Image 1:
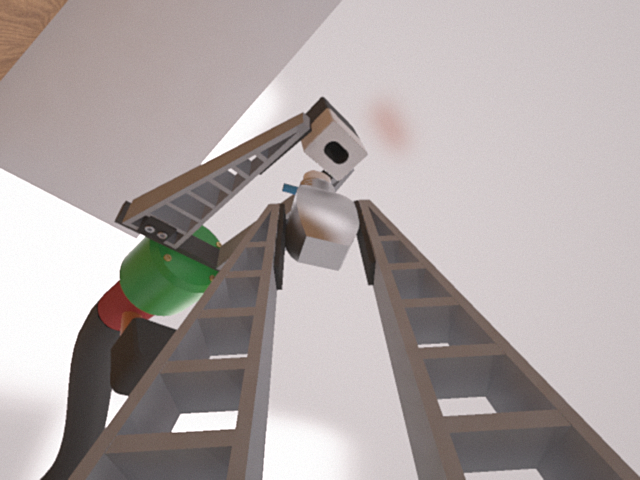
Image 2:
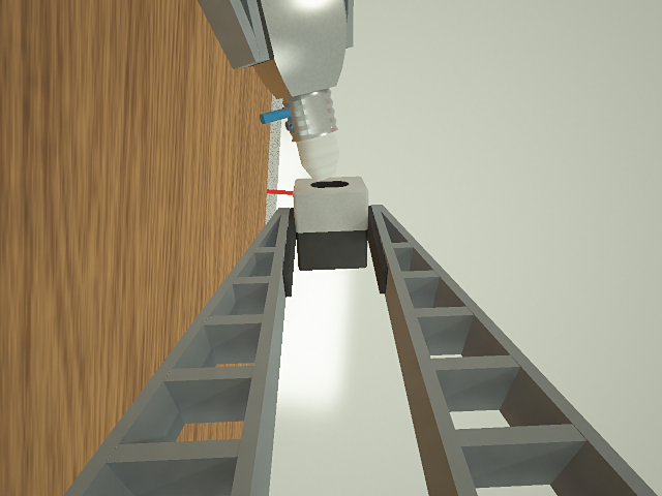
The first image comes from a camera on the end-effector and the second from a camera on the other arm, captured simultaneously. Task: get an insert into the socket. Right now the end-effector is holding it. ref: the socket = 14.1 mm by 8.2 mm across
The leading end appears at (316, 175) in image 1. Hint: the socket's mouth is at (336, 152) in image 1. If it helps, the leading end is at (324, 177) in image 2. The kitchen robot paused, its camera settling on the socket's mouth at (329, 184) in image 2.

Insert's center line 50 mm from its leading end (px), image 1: (321, 231)
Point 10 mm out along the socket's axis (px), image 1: (340, 163)
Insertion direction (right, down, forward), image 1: [-0.17, -0.67, 0.72]
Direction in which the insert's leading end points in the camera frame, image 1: [-0.04, -0.58, 0.82]
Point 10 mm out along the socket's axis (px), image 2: (329, 157)
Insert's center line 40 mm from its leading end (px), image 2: (295, 42)
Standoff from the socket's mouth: 6 mm
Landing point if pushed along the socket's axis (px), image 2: (325, 195)
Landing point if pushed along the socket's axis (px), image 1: (314, 168)

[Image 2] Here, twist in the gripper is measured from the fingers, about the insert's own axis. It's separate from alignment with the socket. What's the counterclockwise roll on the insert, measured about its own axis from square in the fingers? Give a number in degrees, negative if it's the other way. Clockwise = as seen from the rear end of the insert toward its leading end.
-19

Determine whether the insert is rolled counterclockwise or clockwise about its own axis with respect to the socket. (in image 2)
Counterclockwise

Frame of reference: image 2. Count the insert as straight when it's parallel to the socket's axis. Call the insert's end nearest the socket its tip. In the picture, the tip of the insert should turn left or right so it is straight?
left

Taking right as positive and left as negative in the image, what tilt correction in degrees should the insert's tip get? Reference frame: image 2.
-10°

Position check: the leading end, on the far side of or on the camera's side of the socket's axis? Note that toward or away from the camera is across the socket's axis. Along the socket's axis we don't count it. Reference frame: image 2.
Camera's side

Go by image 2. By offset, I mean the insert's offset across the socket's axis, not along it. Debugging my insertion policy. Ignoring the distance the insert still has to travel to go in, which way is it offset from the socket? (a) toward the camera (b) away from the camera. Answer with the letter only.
a

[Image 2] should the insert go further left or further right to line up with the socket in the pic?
further right

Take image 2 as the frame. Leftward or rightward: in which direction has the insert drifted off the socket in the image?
Leftward

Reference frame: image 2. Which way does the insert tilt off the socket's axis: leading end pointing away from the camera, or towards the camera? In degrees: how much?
0°

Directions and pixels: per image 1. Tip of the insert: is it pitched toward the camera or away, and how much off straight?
Away, 9°

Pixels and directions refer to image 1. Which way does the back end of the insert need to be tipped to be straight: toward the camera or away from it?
The back end needs to be tipped away from the camera.
